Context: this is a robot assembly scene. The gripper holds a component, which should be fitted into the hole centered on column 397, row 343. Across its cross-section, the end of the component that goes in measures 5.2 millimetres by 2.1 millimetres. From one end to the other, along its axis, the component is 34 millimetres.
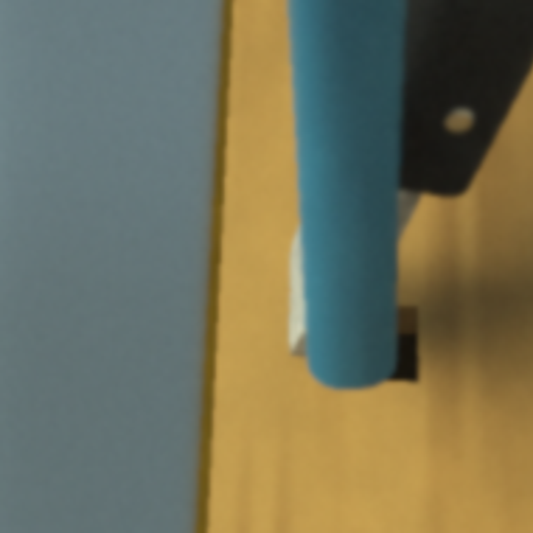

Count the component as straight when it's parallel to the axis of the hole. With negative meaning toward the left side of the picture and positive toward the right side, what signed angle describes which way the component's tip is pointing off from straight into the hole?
-18°

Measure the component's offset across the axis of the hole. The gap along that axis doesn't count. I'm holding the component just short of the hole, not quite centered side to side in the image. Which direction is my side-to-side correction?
Rightward.
